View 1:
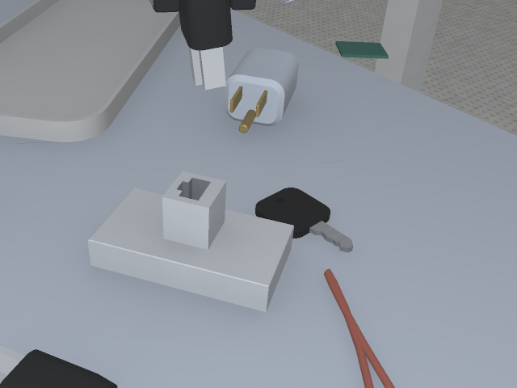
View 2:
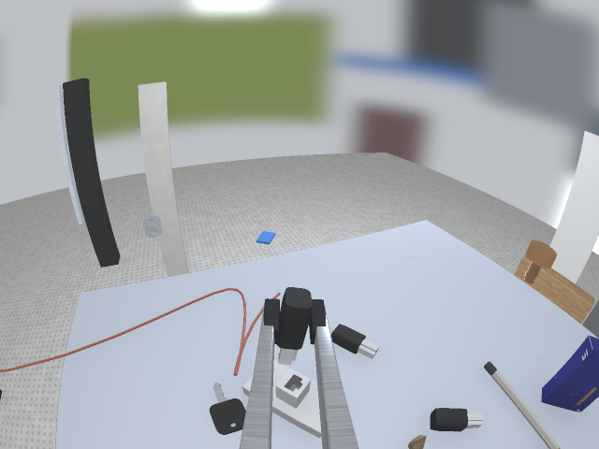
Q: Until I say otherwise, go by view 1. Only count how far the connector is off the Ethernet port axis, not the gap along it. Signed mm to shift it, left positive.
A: 4.7 mm
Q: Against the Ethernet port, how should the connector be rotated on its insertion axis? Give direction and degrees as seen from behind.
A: Clockwise 34°
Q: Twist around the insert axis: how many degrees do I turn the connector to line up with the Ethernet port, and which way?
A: 34°, clockwise
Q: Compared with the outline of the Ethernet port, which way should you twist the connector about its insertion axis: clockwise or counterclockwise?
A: Twist it clockwise.
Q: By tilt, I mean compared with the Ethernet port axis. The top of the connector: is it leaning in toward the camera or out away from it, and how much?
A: In toward the camera, 9 degrees
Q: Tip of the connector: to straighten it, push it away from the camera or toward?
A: Toward
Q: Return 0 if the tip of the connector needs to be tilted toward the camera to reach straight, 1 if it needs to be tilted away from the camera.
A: 0
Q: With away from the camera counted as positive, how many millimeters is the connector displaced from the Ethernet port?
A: 5.6 mm
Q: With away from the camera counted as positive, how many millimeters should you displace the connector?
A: -5.6 mm
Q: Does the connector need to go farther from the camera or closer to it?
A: Closer to the camera, by 5.6 mm.
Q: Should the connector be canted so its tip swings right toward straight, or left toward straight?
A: Left
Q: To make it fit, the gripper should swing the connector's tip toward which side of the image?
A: Left
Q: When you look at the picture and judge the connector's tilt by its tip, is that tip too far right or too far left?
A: The tip is too far right.
